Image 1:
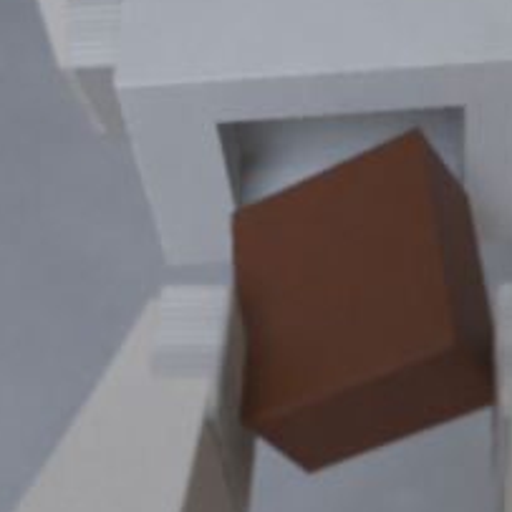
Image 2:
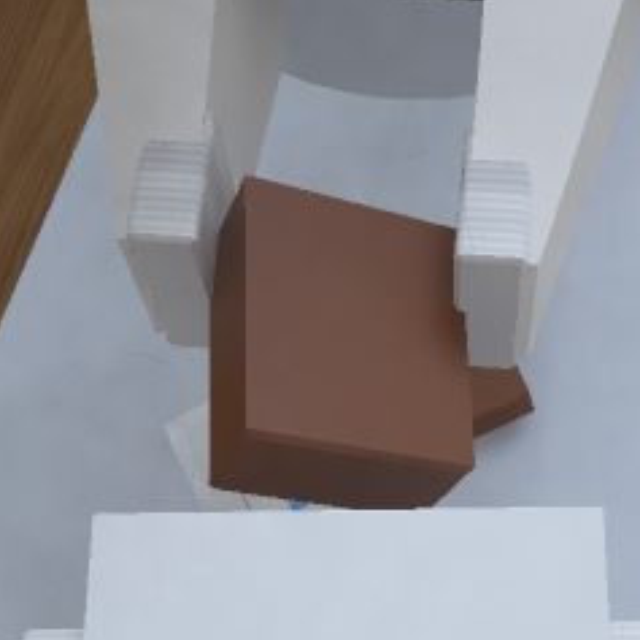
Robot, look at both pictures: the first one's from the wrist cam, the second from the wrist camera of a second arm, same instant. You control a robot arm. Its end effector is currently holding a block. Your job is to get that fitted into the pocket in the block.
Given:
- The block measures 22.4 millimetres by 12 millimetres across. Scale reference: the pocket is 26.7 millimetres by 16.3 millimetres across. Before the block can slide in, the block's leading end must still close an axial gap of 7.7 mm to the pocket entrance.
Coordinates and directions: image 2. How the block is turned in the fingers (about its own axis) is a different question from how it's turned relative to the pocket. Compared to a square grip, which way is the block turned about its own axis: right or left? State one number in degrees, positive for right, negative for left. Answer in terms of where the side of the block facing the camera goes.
25.7
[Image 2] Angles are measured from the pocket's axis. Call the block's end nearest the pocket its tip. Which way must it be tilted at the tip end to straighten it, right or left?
left
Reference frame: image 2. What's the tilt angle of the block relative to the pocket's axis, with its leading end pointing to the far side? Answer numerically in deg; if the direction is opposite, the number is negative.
-1.0
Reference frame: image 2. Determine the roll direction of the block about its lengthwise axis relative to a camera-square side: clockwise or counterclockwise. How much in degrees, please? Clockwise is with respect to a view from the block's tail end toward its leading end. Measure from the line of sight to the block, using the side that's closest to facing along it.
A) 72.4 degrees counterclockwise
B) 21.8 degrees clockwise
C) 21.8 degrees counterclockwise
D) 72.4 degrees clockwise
C
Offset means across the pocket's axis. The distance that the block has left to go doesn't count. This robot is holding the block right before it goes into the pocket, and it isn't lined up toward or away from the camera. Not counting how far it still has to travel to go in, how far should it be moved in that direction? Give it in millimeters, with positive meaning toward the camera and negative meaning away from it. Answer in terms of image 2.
-2.9 mm
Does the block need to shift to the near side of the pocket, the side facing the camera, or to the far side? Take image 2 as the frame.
far
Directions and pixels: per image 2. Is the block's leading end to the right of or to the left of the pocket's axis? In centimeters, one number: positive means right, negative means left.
-0.05
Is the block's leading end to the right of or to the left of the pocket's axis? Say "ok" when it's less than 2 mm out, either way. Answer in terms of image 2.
ok
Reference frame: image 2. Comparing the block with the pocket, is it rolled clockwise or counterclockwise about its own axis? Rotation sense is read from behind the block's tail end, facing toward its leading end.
counterclockwise
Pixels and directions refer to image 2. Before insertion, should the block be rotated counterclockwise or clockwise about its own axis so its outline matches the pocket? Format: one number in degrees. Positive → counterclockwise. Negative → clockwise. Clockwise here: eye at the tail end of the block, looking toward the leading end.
-25.8
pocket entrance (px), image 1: (346, 168)
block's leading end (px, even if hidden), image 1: (350, 200)
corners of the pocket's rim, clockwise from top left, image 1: (215, 122), (465, 105), (464, 210), (238, 226)
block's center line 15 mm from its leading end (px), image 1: (363, 311)
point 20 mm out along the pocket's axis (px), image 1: (355, 307)
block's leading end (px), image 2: (341, 481)
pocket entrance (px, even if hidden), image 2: (345, 569)
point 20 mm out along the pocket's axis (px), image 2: (347, 380)
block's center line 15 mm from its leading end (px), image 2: (337, 342)
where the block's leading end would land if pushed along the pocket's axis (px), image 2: (340, 558)
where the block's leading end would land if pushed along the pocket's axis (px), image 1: (346, 149)
